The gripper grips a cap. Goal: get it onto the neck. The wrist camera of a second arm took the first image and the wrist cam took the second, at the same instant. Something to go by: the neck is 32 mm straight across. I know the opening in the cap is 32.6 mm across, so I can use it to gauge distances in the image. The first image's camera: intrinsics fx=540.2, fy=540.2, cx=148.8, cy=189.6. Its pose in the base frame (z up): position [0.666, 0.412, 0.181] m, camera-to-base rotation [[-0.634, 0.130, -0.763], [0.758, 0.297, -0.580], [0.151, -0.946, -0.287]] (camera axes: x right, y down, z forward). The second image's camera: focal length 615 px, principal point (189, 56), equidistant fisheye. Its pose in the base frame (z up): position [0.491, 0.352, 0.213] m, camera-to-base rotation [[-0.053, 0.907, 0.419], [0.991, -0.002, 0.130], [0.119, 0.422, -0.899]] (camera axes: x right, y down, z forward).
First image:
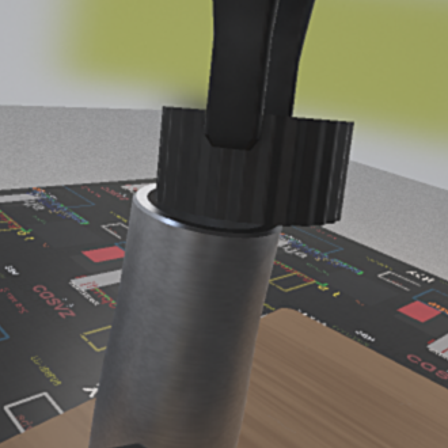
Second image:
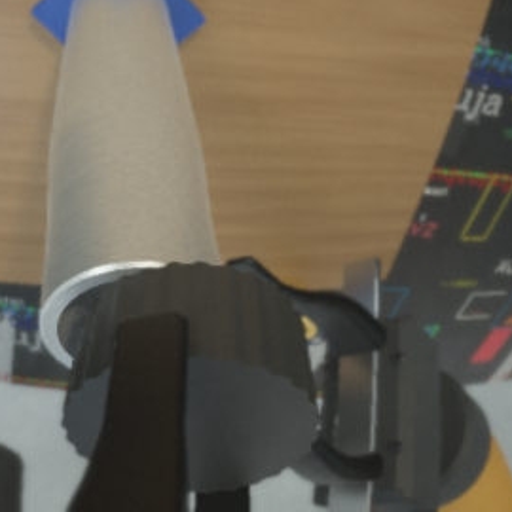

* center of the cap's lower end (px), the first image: (245, 205)
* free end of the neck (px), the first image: (207, 205)
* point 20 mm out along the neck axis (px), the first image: (225, 112)
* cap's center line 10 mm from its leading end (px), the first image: (251, 155)
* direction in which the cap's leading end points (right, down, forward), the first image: [-0.08, 0.98, 0.15]
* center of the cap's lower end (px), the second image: (192, 344)
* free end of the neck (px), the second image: (136, 332)
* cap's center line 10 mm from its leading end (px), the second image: (191, 391)
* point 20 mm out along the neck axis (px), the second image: (145, 435)
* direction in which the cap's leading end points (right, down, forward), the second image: [0.02, -0.36, 0.93]
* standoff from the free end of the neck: 0.30 cm
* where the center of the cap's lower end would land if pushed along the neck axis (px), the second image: (190, 331)
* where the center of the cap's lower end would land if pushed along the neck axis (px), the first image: (242, 219)

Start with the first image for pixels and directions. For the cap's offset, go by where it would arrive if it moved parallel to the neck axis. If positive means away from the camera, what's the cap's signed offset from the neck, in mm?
-4.5 mm

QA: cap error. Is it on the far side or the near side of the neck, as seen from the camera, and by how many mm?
Near side, 4.5 mm

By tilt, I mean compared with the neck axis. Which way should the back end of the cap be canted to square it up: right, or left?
It should be canted right.

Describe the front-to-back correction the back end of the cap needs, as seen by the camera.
Leaning toward the camera

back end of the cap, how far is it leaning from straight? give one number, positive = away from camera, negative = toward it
+7.0°

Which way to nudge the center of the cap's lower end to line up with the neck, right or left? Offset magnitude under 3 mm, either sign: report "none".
left

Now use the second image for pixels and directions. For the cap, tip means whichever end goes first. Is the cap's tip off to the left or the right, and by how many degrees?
The right, 7.7°

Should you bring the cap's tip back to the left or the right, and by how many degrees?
The left, 7.7°
